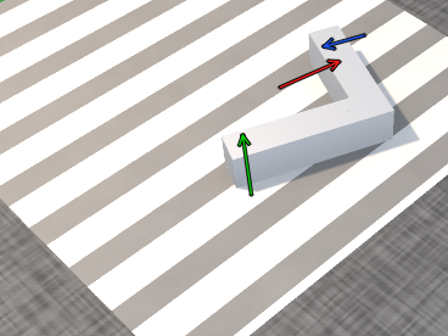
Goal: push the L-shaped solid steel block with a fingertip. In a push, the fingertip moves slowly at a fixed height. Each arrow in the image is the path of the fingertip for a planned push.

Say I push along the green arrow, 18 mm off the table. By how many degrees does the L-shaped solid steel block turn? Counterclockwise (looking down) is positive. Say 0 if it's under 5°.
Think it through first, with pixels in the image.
The push goes from (251, 194) to (242, 135).
In the image, it goes mostly up.
The center of mass is at (323, 111).
The push's line passes left of the center of mass.
Pushing up, left of the center of mass, turns it clockwise.
Answer: -25
